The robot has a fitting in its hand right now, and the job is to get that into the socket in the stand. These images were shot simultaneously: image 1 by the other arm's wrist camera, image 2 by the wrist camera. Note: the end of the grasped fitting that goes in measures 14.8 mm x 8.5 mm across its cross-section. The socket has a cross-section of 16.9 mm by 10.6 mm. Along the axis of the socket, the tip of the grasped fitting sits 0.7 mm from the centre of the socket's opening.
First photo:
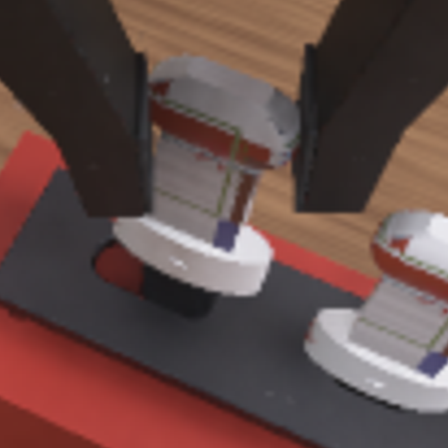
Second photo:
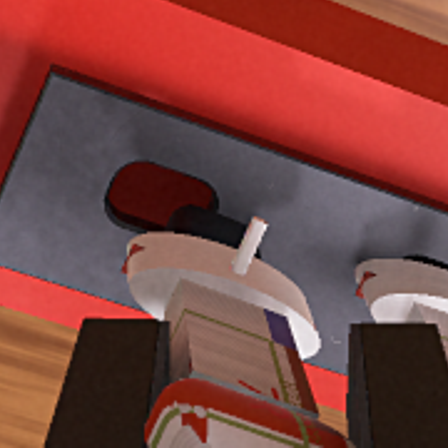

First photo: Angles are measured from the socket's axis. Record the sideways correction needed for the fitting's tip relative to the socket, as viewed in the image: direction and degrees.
Left, 2°
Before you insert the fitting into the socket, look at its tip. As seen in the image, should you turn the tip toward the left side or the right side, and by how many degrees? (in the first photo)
The left side, 2 degrees
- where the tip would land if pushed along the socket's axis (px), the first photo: (176, 295)
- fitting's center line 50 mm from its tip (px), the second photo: (250, 426)
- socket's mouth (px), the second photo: (161, 203)
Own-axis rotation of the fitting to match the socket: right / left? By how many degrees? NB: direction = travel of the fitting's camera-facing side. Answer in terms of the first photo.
right, 1 degree
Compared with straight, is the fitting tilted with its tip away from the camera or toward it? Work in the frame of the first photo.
It's tilted with its tip toward the camera.
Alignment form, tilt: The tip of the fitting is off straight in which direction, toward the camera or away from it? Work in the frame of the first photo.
The tip is off straight by 2° toward the camera.
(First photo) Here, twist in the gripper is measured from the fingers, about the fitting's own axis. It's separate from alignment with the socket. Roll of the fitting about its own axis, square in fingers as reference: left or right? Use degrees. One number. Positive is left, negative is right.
24
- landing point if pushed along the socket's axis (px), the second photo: (208, 234)
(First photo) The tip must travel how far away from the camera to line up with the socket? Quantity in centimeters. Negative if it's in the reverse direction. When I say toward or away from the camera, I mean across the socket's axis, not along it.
0.4
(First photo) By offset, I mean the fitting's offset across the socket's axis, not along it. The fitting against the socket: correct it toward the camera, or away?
away
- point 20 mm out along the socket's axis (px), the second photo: (172, 268)
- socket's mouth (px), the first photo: (138, 266)
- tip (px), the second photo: (209, 236)
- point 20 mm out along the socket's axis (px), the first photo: (150, 213)
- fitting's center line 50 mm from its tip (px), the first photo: (216, 133)
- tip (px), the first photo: (176, 293)
